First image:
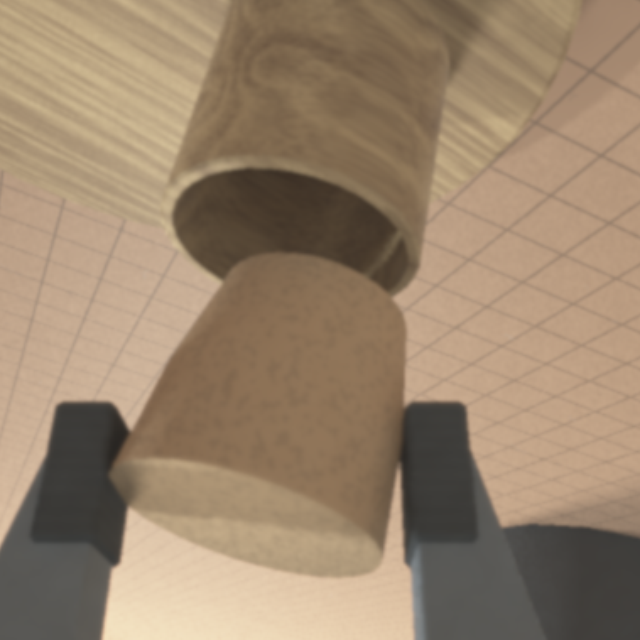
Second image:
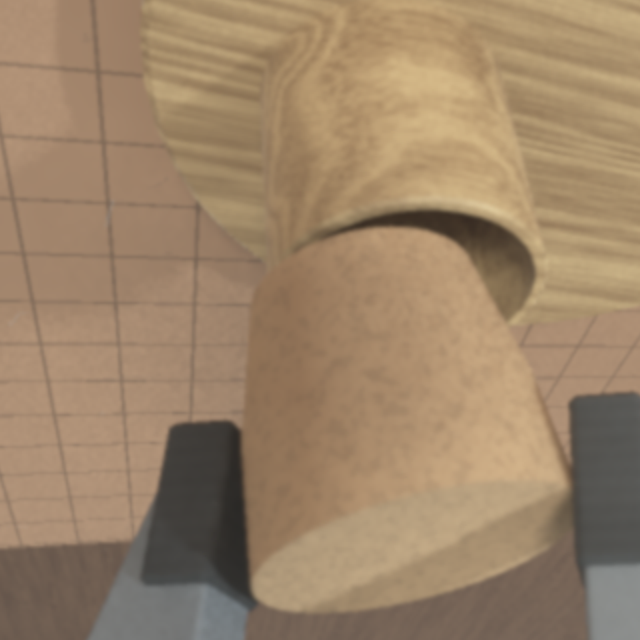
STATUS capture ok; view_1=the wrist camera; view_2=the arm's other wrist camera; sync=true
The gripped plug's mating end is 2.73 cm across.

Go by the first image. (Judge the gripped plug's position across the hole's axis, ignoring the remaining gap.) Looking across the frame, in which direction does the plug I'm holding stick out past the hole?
To the right.

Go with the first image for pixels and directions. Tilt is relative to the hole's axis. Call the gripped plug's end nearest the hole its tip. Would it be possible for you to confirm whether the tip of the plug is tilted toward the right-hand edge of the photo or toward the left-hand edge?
It is tilted toward the right-hand edge.

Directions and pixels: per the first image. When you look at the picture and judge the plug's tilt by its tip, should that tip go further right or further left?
The tip should go further left.

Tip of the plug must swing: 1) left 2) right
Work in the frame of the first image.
1

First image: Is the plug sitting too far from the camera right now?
Yes

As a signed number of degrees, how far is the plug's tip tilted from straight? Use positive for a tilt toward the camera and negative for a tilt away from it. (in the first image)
-3°

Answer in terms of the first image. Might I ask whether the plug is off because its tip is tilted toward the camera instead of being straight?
No
